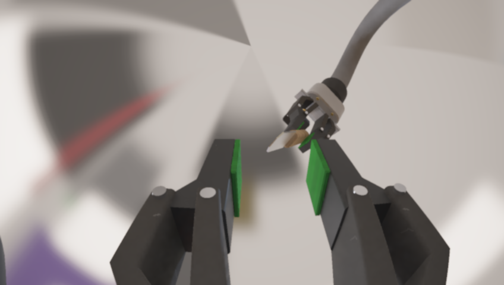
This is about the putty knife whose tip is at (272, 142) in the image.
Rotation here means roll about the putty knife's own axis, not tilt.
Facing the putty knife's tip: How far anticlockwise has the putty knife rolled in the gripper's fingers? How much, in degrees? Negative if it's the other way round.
+6
